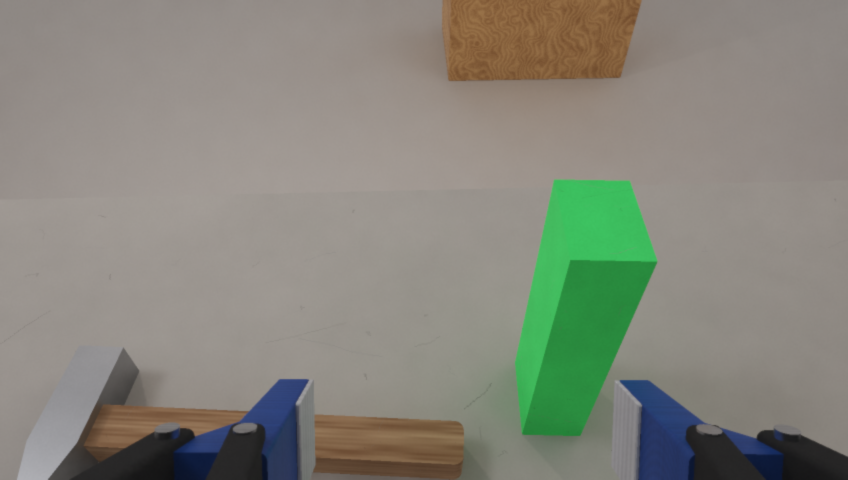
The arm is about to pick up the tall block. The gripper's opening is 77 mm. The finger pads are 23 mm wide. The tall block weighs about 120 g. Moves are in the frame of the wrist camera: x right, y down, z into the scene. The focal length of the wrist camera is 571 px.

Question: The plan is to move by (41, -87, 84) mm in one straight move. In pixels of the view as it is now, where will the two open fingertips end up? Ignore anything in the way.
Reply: (454, 141) and (644, 141)

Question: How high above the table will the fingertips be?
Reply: 118 mm

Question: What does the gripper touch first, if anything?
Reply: The tall block

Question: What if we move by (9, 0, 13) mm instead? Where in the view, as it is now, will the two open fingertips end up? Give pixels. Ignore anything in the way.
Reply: (355, 407) and (628, 408)

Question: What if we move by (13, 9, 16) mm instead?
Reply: (369, 436) and (638, 437)

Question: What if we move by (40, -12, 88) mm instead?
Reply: (452, 325) and (639, 326)

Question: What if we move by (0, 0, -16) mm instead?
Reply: (301, 444) and (634, 445)

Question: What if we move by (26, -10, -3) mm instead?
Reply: (416, 385) and (719, 386)

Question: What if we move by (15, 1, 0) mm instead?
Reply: (372, 426) and (671, 427)

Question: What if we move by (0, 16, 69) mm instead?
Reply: (349, 405) and (552, 406)
